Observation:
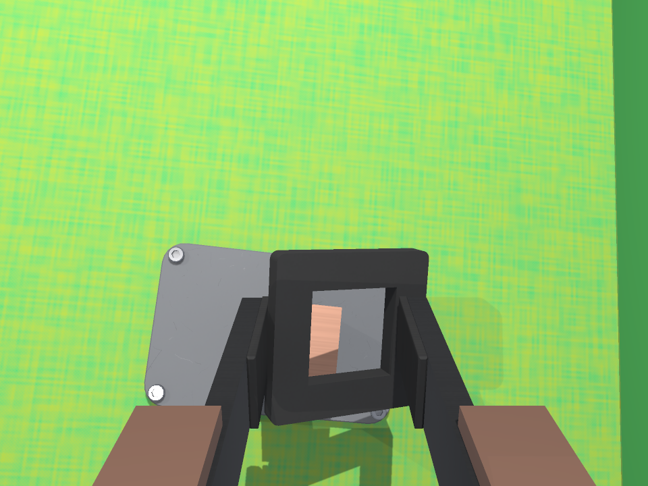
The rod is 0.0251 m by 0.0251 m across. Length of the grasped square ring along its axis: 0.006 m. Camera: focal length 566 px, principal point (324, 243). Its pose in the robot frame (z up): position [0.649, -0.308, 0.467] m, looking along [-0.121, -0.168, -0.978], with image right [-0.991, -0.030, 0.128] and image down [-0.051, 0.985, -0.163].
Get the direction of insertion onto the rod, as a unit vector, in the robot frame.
[0.00, 0.00, -1.00]
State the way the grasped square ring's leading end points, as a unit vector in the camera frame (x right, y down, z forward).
[-0.41, -0.14, 0.90]
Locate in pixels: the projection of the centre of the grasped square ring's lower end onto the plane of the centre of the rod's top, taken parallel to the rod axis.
(329, 330)
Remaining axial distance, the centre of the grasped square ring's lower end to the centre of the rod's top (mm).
Can't tell exactly from nearly end-on: about 27 to 48 mm. A side view would settle it.
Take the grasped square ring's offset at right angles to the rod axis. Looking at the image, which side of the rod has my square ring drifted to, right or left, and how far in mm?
Right, 9.3 mm
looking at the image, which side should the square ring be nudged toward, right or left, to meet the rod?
left
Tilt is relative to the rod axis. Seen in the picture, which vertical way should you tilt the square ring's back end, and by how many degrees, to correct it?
Up, 17°
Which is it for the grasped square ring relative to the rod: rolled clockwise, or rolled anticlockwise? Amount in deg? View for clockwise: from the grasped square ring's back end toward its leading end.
7° anticlockwise
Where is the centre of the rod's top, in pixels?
(302, 340)
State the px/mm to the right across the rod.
2.9
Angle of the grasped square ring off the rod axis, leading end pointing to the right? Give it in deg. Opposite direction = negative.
-17
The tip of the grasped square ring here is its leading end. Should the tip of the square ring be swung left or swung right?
It should be swung right.
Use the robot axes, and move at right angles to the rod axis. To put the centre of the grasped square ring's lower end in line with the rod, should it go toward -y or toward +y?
+y
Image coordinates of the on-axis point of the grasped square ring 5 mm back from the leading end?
(351, 334)
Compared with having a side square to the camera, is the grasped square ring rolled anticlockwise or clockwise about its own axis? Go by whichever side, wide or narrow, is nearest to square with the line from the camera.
Anticlockwise
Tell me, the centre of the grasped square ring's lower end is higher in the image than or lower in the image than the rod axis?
Higher
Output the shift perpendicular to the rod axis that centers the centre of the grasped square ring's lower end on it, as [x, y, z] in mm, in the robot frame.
[9.2, 3.6, 0.0]
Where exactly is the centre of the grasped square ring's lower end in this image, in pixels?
(343, 329)
